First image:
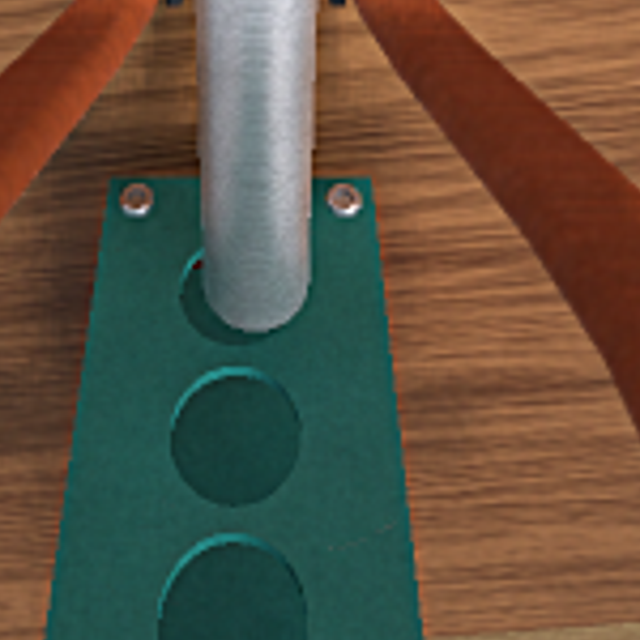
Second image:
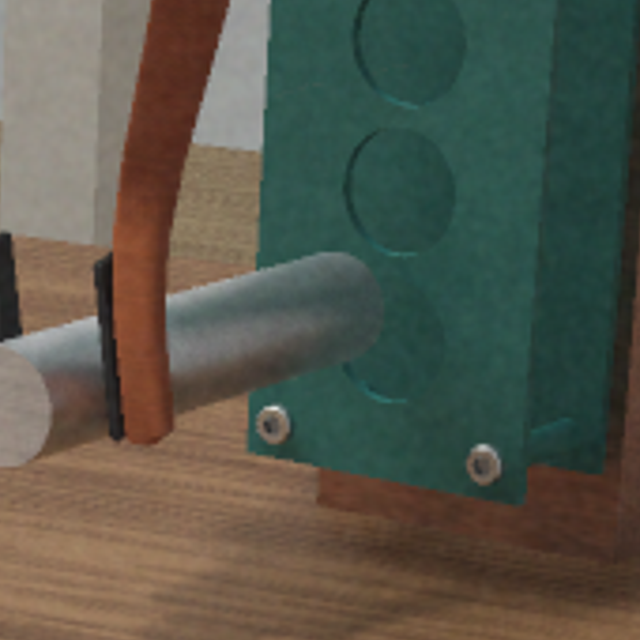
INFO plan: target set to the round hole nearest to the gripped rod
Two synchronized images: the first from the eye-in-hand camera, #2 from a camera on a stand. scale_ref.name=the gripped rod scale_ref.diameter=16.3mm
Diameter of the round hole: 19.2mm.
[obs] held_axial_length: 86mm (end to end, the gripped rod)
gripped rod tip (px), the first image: (255, 279)
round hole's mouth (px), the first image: (237, 288)
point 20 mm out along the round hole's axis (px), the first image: (236, 203)
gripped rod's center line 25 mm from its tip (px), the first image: (255, 164)
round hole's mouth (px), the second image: (389, 340)
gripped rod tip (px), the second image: (336, 306)
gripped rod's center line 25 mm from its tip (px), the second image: (246, 333)
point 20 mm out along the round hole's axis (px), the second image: (320, 362)
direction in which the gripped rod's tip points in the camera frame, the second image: [0.57, -0.26, 0.78]
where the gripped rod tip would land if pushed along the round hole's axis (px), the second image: (375, 295)
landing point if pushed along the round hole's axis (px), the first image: (255, 326)

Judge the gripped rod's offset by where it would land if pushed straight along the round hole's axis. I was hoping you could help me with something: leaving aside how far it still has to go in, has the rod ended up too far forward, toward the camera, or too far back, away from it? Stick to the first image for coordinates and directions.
forward

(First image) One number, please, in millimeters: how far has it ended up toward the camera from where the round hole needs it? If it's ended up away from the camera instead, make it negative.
+6.4 mm

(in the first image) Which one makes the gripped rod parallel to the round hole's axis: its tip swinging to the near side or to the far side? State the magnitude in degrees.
0°

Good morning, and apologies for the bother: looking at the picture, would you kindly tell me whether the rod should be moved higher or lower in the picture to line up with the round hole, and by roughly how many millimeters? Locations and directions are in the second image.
Lower, by 7.0 mm
